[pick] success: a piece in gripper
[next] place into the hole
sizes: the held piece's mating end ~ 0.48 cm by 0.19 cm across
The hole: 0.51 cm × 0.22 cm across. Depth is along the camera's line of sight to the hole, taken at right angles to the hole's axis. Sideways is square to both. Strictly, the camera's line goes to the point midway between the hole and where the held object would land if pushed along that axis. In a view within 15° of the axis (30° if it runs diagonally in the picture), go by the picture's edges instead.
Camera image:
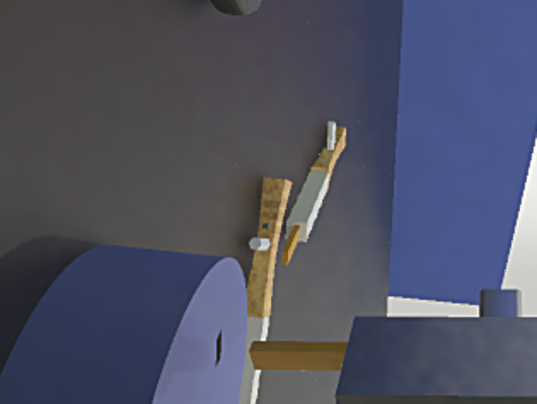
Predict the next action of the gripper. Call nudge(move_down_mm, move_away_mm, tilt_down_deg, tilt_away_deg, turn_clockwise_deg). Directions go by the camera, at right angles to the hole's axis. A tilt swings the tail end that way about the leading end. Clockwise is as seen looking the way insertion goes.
nudge(-0.6, 0.9, 5, 5, 20)

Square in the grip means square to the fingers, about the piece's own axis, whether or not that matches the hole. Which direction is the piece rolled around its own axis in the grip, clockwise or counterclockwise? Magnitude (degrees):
Counterclockwise, 11°

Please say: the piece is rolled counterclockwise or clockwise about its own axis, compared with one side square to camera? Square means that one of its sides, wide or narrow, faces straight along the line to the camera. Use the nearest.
Clockwise

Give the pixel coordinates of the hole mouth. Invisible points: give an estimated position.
(218, 348)

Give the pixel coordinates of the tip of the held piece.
(253, 355)

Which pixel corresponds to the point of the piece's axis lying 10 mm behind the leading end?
(318, 356)

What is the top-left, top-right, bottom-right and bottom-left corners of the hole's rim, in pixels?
(221, 329), (220, 357), (216, 366), (217, 338)

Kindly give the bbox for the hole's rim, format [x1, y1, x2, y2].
[216, 329, 221, 366]

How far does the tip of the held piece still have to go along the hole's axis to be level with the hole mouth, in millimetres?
6 mm

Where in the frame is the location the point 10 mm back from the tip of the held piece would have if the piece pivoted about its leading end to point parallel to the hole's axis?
(318, 361)

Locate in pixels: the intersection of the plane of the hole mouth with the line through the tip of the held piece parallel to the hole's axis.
(216, 352)

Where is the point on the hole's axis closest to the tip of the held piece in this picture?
(255, 351)
